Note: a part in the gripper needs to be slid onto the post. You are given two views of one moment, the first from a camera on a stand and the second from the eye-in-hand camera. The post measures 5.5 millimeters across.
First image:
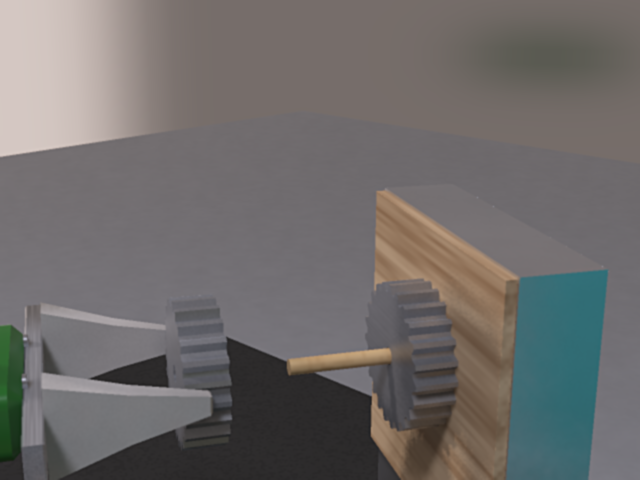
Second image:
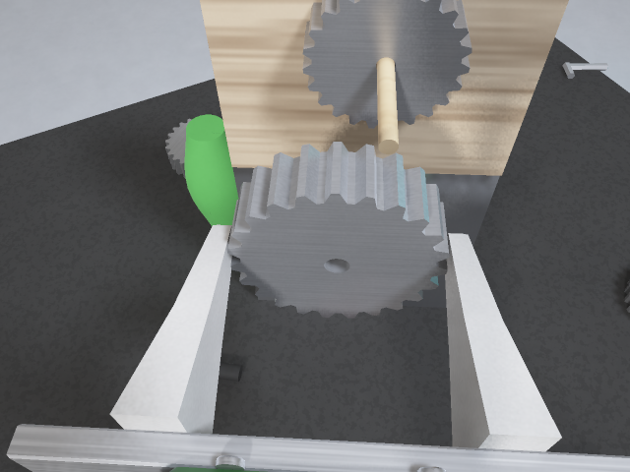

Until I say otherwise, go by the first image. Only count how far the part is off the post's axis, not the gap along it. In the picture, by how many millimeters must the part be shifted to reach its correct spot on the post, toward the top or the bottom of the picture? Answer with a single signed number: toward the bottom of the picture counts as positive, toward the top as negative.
+2.1 mm

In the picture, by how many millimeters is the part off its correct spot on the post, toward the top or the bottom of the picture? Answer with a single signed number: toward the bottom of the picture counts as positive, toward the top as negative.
-2.1 mm

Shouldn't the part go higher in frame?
No

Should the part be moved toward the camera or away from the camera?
toward the camera

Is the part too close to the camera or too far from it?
Too far

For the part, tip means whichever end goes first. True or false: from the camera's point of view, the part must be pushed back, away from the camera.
False
